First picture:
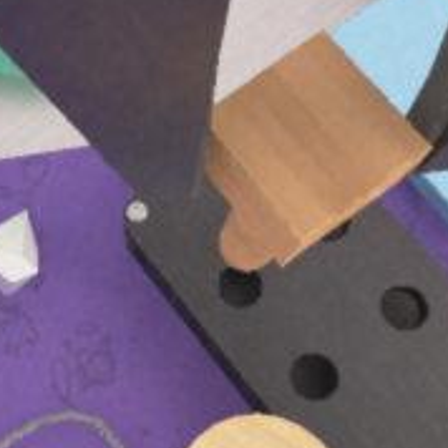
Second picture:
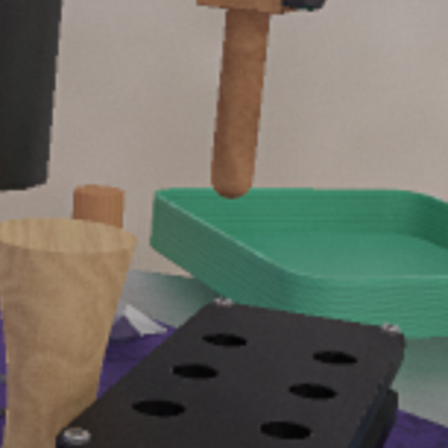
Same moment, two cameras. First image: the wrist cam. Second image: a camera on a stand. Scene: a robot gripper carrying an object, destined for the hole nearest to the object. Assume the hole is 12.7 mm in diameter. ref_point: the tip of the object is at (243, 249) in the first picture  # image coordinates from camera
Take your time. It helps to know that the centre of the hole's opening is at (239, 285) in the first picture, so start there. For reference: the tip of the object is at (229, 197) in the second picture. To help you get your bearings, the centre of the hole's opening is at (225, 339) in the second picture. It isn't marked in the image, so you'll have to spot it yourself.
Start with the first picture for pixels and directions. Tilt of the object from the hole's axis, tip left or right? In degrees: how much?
Left, 1°
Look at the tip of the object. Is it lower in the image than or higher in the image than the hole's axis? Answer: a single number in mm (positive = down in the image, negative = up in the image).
-0.1
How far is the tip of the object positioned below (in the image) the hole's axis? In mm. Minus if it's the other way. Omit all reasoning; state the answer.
-0.1
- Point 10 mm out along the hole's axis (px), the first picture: (244, 277)
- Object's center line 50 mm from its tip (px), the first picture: (286, 175)
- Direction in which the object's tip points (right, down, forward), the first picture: [0.07, 0.25, 0.97]
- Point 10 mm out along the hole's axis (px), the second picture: (228, 306)
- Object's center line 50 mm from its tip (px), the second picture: (247, 21)
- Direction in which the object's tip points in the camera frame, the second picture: [-0.10, 0.97, 0.22]
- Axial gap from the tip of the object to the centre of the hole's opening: 40.8 mm
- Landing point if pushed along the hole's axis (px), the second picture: (216, 335)
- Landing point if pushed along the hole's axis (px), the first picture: (225, 284)
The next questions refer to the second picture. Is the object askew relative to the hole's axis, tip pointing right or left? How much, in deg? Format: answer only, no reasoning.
0°
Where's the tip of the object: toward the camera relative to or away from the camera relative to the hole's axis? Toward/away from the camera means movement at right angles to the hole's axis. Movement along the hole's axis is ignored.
Away
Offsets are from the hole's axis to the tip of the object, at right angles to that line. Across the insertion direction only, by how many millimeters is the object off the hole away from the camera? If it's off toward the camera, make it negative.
+3.2 mm
